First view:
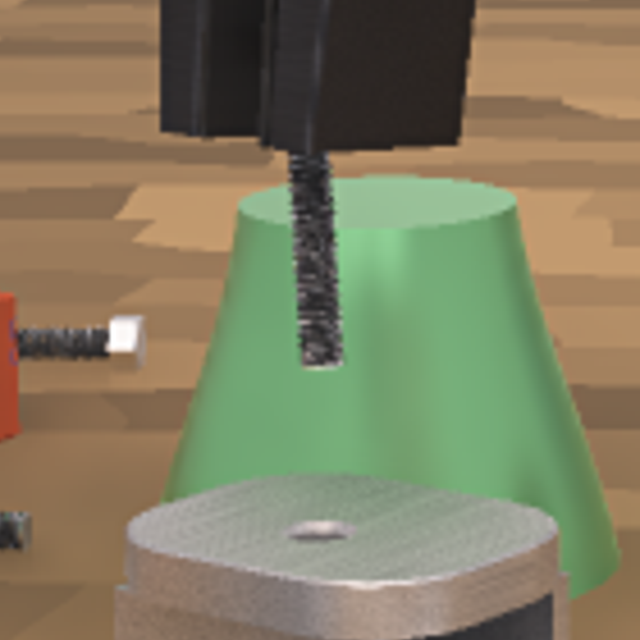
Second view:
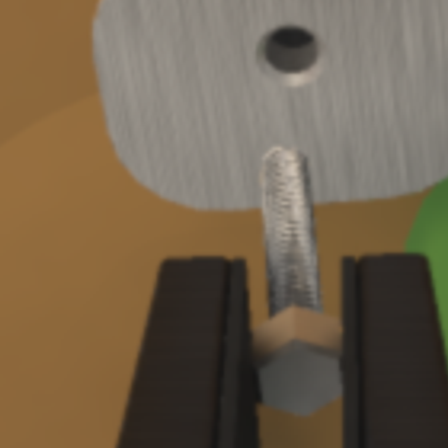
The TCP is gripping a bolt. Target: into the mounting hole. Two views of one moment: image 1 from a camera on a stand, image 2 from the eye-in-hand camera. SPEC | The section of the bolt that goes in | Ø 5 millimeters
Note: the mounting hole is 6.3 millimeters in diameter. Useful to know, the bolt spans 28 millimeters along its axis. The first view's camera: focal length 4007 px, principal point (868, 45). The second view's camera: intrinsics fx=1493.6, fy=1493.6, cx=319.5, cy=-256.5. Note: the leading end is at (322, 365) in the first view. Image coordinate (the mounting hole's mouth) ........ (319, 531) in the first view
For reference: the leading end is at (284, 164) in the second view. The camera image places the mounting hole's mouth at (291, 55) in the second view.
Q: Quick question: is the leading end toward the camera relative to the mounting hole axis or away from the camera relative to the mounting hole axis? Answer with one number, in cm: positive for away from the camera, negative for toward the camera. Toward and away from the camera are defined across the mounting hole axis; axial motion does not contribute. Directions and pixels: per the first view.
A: 0.04

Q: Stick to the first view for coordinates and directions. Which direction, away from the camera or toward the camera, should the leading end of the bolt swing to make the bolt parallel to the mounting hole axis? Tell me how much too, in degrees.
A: away, 4 deg

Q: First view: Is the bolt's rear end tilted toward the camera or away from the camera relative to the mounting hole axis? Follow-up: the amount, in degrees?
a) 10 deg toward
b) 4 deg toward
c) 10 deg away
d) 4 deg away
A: d

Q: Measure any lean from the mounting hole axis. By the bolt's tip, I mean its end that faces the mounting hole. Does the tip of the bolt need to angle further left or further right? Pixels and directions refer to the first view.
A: Further left

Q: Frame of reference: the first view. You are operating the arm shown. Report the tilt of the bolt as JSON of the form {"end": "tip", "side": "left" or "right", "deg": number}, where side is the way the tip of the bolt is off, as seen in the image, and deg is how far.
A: {"end": "tip", "side": "right", "deg": 3}

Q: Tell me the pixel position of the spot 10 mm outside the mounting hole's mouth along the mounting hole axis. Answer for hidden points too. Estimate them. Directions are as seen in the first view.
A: (317, 440)

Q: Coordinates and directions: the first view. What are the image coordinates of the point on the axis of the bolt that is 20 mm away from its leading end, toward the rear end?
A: (310, 179)

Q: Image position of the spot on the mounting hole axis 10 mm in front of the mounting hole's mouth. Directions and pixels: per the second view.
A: (288, 109)

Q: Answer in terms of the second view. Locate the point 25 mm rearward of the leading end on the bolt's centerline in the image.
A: (298, 353)

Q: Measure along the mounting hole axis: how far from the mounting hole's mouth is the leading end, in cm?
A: 1.82 cm

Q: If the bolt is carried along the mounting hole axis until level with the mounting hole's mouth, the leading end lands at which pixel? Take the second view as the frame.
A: (289, 61)

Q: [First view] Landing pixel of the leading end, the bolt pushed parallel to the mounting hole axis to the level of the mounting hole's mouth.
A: (325, 530)

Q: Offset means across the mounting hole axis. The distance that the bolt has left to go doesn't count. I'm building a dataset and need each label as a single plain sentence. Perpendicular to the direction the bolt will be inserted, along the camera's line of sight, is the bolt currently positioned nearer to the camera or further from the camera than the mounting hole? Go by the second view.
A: It is positioned further from the camera.

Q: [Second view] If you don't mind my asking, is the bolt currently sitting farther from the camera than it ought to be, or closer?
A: farther
